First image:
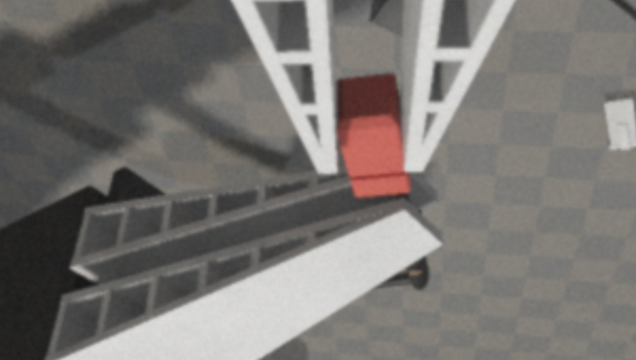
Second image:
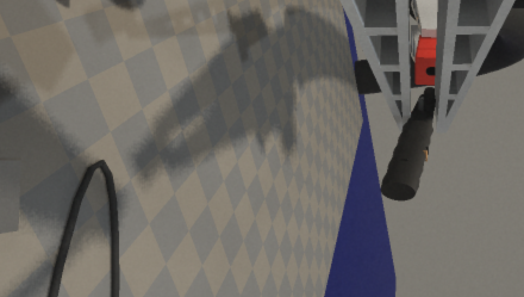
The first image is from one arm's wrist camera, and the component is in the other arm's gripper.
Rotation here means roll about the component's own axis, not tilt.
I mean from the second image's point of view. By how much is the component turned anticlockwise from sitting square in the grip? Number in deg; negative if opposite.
2

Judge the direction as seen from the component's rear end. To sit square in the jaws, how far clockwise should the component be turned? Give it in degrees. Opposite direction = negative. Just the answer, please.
2

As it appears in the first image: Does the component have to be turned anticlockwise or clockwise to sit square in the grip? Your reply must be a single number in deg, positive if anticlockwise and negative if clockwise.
2
